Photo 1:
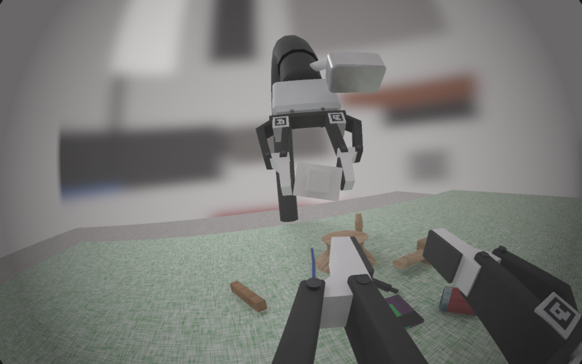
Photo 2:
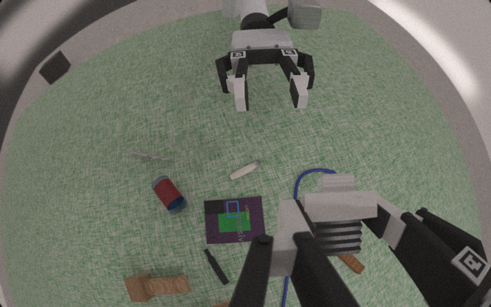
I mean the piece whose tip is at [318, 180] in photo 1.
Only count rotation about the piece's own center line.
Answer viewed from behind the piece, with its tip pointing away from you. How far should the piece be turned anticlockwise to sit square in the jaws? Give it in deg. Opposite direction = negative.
-13

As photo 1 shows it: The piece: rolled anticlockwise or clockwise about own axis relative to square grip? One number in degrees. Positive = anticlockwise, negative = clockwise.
-13

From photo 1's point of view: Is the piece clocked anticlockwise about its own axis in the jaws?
No
